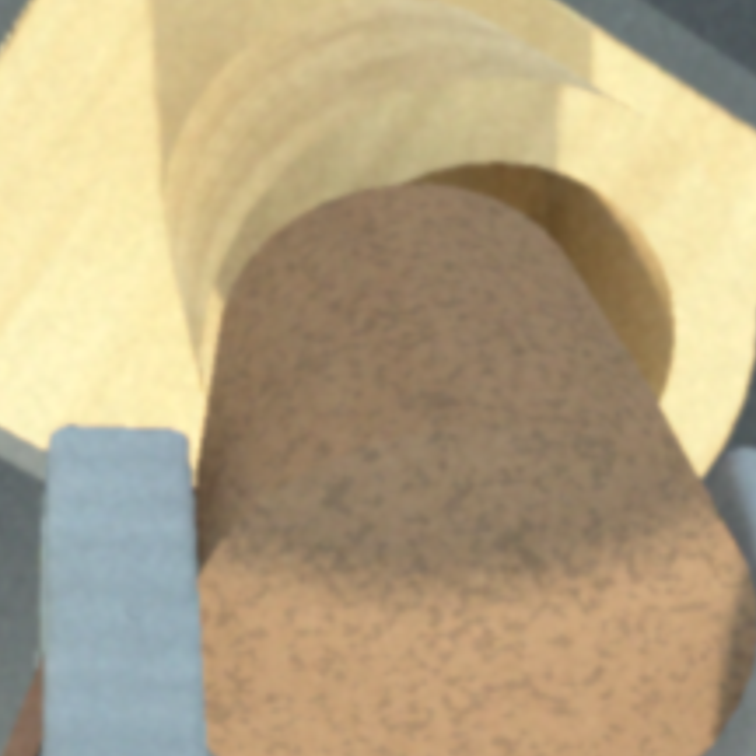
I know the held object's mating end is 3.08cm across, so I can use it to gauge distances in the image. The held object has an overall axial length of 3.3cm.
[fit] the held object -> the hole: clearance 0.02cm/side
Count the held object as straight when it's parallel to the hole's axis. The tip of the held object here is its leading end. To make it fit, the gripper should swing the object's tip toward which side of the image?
Left

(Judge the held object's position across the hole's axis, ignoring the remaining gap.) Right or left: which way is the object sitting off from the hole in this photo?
left

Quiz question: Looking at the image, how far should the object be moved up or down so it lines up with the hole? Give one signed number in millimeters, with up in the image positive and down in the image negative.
-3.0 mm

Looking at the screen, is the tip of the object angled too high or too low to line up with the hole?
Too high

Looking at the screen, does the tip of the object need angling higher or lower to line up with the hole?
Lower

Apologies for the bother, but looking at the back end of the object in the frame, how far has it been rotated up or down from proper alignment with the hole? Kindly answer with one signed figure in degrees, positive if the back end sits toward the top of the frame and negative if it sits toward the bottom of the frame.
-12°
